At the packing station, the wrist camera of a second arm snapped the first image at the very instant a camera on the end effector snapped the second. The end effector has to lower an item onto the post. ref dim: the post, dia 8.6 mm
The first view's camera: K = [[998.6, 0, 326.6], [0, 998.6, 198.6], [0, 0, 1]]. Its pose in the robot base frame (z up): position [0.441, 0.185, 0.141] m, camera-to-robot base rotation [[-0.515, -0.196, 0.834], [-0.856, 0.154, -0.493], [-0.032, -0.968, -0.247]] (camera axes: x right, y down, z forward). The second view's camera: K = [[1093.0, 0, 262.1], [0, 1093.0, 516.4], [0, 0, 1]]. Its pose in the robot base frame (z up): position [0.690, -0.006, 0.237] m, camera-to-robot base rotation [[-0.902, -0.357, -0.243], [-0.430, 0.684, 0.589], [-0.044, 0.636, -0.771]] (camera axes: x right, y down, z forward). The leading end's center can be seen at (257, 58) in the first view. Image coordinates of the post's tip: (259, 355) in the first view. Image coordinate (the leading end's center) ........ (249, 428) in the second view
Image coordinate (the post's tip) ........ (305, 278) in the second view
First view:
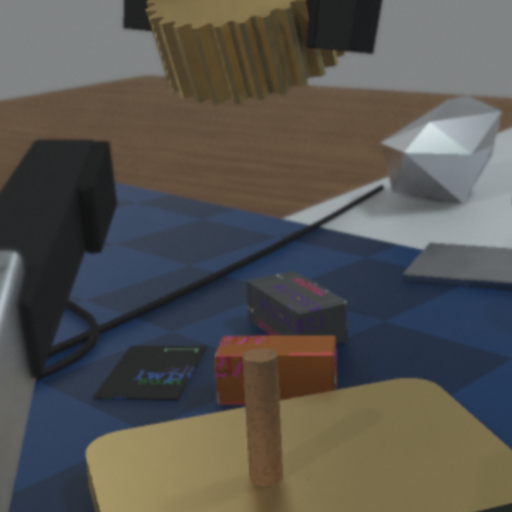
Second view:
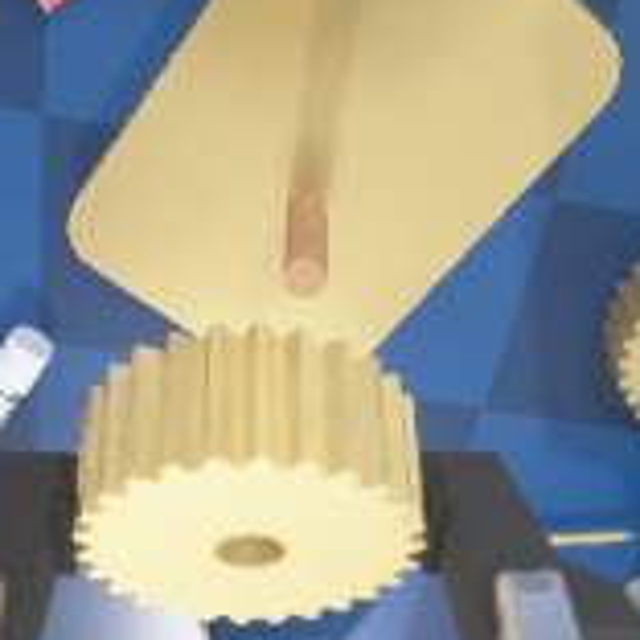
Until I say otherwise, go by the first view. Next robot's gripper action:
Swing the item's back end 10.5° right and 18.6° away from the camera, pivoting on its leading end. Shift the item 3.1 mm left and 15.2 mm towards the camera. Then slide it straight on.
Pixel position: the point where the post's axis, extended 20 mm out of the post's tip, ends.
(255, 278)
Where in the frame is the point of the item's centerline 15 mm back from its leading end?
(243, 1)
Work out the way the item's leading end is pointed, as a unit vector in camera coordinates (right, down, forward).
[0.19, 0.82, 0.55]
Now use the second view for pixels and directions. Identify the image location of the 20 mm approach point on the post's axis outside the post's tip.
(303, 330)
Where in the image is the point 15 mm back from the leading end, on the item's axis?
(249, 524)
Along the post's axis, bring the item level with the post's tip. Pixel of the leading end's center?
(269, 210)
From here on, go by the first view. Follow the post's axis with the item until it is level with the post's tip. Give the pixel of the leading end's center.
(270, 331)
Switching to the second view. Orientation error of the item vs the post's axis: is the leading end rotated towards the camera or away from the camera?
towards
